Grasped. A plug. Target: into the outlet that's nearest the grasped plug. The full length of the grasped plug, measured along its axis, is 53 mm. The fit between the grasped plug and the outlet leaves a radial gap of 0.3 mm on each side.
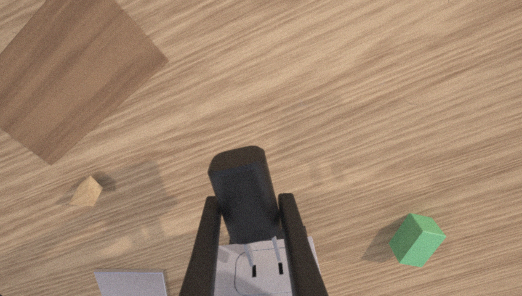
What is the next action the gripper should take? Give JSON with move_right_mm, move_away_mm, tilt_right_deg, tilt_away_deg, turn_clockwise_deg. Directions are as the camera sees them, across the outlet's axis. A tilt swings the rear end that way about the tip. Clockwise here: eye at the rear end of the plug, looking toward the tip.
{"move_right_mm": 0.2, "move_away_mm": 0.0, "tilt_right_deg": 6, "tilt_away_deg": -6, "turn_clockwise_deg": 1}
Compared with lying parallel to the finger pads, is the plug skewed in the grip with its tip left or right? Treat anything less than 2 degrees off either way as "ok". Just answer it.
Right
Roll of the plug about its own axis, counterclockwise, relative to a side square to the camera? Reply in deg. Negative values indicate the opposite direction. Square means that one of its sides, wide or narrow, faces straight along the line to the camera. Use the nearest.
-9
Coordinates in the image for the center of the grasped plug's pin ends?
(265, 259)
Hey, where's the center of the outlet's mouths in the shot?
(267, 269)
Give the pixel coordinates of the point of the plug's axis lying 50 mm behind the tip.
(237, 165)
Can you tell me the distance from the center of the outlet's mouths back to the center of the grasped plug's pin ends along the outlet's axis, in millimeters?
7 mm
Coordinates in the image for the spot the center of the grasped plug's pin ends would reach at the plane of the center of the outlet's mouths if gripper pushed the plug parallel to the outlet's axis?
(266, 269)
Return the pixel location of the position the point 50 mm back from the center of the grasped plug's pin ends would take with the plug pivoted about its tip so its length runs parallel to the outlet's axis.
(251, 168)
